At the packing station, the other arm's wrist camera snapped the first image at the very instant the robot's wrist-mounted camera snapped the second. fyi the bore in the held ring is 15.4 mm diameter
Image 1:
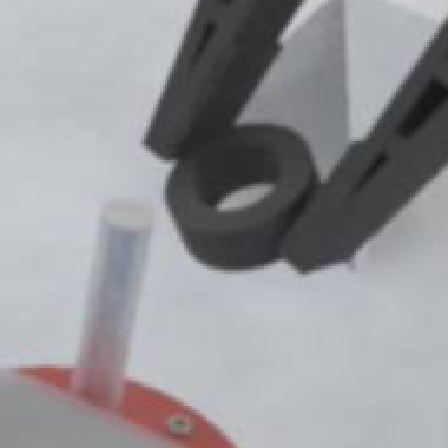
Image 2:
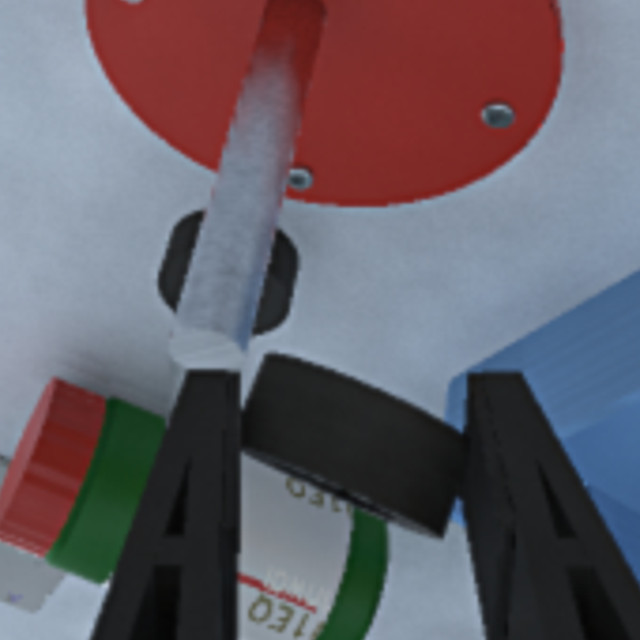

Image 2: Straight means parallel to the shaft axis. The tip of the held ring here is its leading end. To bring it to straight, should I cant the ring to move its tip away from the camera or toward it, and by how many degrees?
Tip away from the camera, 26°

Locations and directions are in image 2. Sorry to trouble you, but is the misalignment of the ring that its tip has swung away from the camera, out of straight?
No

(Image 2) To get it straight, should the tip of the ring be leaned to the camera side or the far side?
Lean it 26° to the far side.

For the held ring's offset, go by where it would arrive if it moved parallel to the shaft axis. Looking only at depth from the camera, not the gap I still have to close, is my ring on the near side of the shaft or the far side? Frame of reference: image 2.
It's on the near side.

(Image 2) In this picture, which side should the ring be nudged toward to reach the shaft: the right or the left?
It should be nudged toward the left.

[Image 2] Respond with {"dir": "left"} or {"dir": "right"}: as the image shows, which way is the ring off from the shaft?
{"dir": "right"}

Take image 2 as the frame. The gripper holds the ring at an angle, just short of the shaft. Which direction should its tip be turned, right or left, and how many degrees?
Left, 10 degrees

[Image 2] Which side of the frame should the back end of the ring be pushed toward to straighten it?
Right

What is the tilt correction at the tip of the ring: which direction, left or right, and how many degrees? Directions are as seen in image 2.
Left, 10°
